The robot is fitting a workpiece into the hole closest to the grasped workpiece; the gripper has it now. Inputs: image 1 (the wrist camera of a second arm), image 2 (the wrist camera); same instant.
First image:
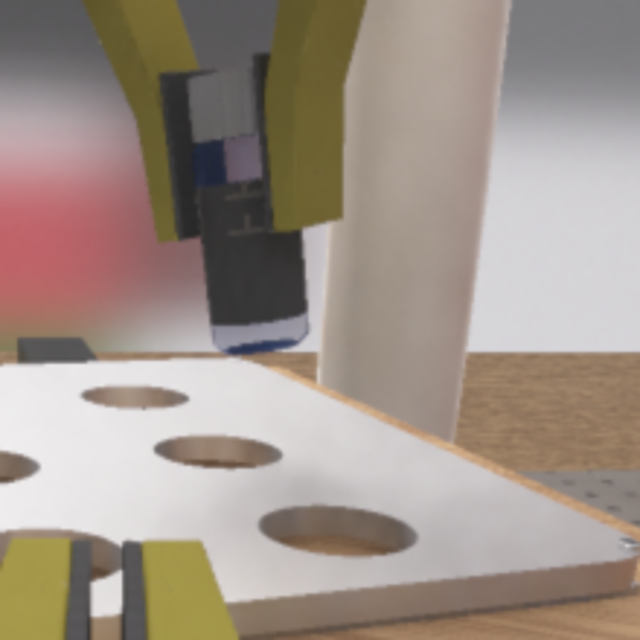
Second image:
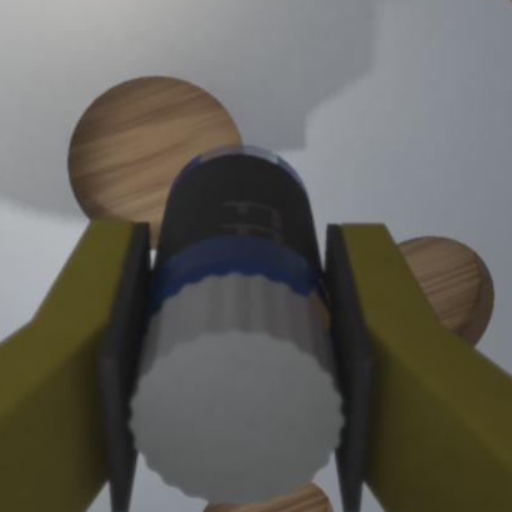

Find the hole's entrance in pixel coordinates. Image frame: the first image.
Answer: (217, 451)

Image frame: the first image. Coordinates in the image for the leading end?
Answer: (261, 347)

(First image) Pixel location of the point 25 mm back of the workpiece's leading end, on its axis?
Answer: (251, 229)

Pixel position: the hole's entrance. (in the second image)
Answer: (158, 167)

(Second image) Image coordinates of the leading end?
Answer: (238, 209)

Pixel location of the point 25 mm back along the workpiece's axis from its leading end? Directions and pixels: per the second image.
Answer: (237, 283)

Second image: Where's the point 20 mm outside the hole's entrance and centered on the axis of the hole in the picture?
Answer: (166, 199)

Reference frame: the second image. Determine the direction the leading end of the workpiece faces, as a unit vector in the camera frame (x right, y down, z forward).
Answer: [-0.02, -0.49, 0.87]

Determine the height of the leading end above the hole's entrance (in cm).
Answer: 2.59 cm

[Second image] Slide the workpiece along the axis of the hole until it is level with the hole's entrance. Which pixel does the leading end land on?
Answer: (216, 166)

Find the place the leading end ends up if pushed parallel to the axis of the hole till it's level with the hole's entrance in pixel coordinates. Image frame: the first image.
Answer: (252, 459)

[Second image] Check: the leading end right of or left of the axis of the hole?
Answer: Right

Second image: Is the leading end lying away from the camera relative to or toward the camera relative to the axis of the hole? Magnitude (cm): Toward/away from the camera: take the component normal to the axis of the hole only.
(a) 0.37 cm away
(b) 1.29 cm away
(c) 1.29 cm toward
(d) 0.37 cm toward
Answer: a

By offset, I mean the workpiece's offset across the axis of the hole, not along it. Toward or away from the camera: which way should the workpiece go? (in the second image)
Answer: Toward the camera

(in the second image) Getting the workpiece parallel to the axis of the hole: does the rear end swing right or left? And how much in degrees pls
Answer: Right, 10°

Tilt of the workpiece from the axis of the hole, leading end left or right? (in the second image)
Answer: Right

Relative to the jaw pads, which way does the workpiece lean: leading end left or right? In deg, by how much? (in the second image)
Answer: 0°

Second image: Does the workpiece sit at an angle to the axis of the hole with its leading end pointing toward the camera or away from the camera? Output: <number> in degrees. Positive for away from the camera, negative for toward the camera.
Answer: -1

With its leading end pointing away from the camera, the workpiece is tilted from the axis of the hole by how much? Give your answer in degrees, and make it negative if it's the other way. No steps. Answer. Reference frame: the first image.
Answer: -1

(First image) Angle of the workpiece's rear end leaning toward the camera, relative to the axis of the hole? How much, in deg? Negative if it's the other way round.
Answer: -1
